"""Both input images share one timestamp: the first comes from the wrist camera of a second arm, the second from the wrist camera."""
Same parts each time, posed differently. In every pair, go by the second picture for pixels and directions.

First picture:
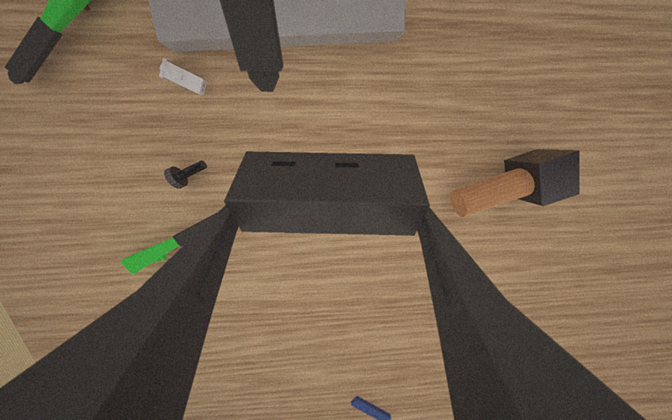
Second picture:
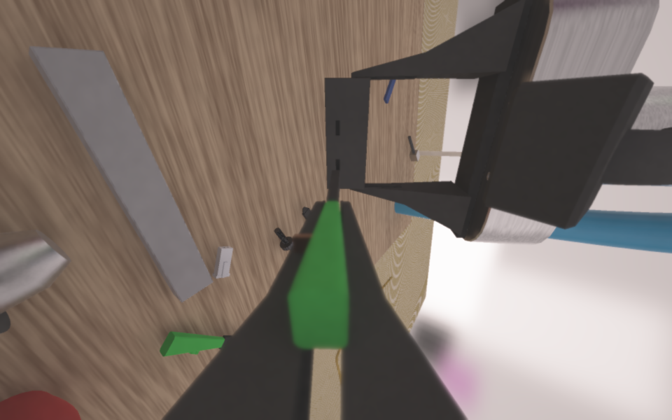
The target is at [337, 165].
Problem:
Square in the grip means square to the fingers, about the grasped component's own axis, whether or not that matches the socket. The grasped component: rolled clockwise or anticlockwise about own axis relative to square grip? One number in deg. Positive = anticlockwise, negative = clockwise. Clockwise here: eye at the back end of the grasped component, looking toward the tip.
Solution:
0
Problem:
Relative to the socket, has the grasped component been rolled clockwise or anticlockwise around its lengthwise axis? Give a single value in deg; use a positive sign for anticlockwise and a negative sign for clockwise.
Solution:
0
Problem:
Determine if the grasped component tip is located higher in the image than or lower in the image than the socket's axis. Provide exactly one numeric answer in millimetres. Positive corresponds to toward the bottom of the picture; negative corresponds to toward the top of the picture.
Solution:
0
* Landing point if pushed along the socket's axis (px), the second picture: [337, 165]
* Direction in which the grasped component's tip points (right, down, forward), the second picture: [0.03, -0.43, 0.90]
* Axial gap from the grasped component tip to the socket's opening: 22 mm

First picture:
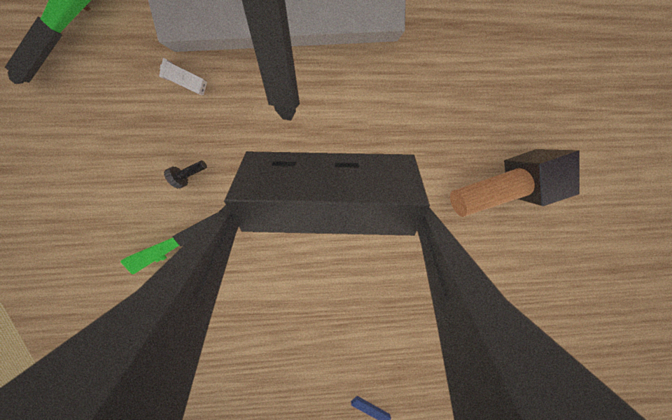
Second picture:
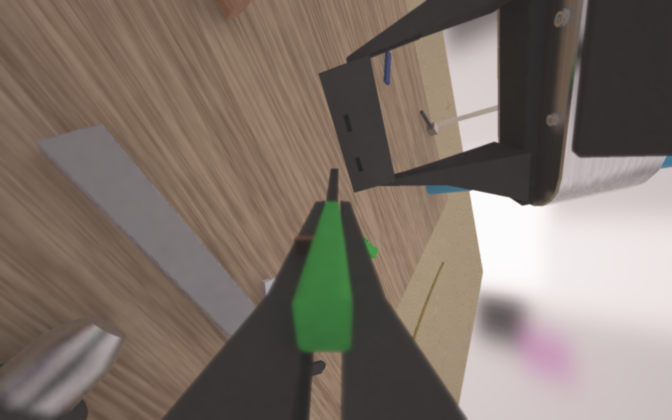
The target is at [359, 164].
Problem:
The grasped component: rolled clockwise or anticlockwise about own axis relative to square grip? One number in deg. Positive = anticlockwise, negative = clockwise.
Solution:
0
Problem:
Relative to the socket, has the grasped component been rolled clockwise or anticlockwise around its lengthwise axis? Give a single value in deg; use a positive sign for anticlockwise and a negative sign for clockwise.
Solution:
-17
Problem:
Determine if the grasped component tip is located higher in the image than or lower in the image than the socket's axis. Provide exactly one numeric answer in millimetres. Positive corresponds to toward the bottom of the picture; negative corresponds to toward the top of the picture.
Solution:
3
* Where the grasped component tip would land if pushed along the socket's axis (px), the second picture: [335, 170]
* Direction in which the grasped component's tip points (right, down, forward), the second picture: [0.01, -0.45, 0.89]
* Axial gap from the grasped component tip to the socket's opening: 8 mm

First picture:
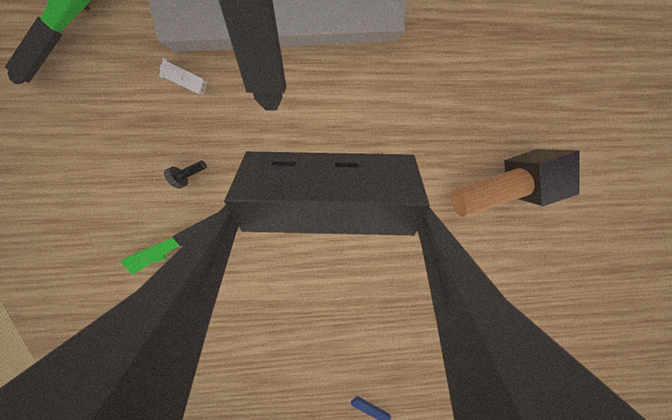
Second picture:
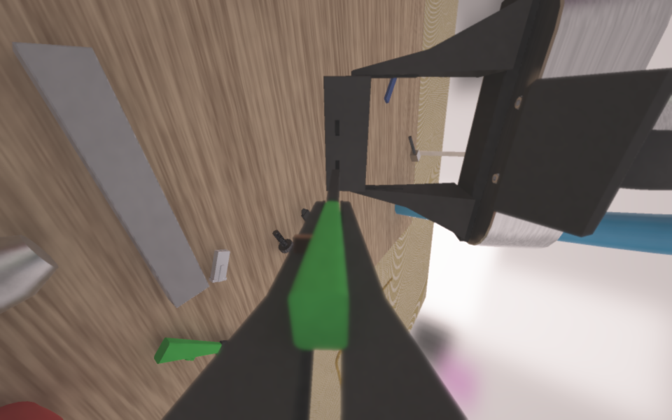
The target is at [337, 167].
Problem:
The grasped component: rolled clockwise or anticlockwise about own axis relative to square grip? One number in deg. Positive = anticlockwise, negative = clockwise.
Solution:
0
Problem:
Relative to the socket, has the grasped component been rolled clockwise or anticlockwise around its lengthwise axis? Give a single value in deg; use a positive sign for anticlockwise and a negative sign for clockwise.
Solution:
0
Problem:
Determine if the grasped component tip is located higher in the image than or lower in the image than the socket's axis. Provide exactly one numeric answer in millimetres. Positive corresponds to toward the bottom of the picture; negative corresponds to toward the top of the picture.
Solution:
0
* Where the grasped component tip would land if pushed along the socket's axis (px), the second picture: [337, 167]
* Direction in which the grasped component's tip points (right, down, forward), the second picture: [0.03, -0.43, 0.90]
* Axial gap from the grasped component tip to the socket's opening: 18 mm

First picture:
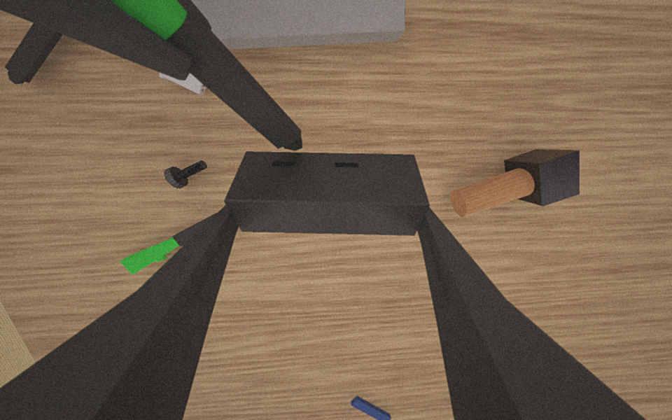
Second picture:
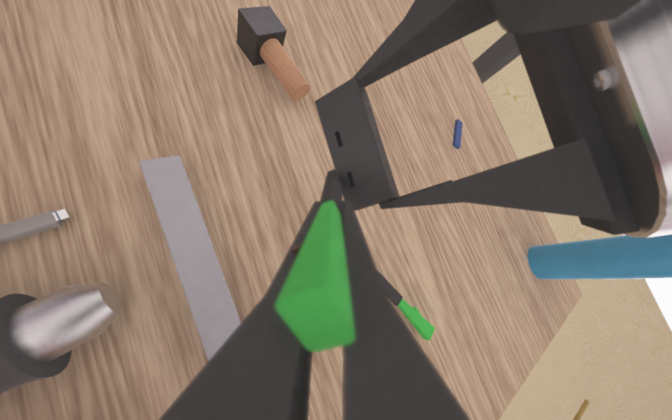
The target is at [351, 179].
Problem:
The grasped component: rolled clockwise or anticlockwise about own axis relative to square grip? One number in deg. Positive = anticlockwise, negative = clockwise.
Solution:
24
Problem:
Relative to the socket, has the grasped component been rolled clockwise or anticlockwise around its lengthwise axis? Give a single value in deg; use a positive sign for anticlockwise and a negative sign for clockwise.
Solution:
1
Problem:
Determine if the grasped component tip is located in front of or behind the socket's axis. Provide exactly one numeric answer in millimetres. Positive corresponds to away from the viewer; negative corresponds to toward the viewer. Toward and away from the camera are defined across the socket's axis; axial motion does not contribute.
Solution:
8
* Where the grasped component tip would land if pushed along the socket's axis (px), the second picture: [336, 176]
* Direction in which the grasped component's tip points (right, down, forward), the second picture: [0.03, -0.43, 0.90]
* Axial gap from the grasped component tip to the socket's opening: 1 mm

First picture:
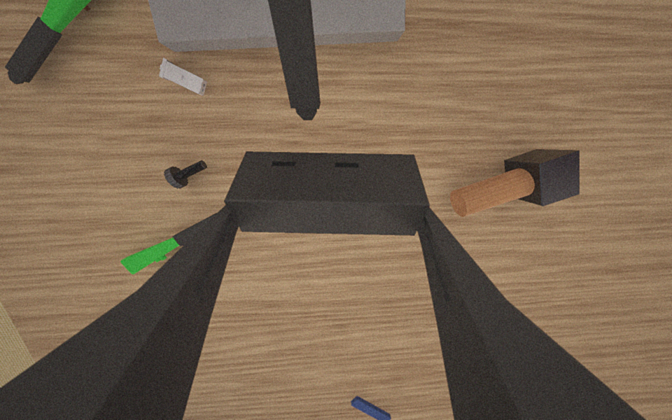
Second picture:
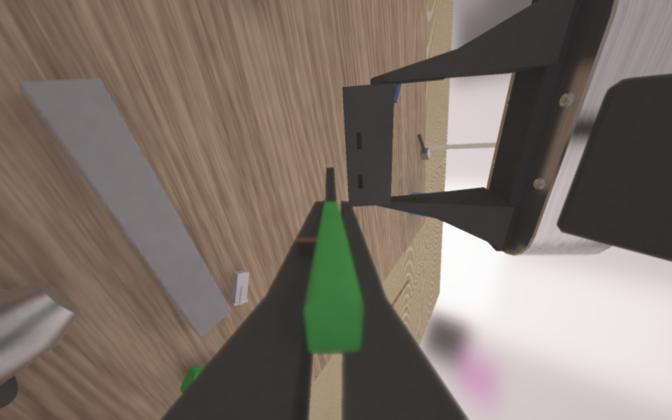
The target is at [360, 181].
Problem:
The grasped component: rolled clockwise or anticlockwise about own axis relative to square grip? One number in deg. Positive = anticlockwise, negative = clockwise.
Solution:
0
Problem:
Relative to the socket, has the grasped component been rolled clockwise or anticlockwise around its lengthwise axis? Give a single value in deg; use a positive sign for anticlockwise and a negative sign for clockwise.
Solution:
-4
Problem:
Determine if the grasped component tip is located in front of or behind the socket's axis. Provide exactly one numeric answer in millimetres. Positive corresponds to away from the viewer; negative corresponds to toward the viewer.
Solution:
-6
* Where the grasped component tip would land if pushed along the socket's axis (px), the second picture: [330, 170]
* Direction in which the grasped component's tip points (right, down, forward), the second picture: [-0.03, -0.46, 0.89]
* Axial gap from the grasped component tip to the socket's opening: 7 mm
